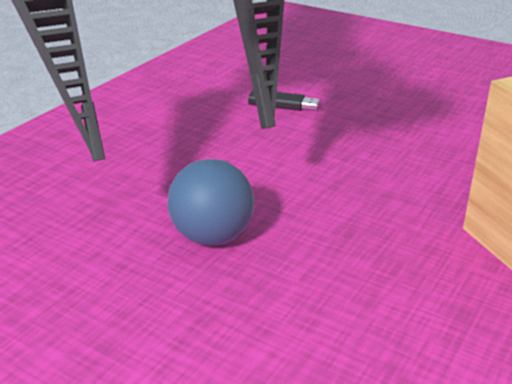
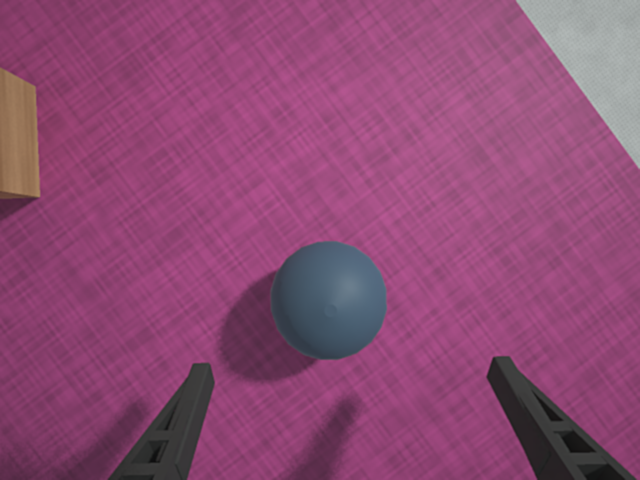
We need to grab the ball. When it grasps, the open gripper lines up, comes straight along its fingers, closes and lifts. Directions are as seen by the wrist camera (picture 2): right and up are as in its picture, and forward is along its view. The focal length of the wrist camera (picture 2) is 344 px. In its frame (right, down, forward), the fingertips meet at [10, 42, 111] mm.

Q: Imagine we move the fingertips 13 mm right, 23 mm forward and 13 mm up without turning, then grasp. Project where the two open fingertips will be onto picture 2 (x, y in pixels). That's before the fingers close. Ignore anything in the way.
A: [264, 316] and [491, 311]

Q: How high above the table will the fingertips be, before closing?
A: 28 mm

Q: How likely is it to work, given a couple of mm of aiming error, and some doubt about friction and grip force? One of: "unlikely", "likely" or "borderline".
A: borderline

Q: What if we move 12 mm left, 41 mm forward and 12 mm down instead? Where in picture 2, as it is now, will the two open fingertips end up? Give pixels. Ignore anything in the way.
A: [215, 364] and [416, 360]
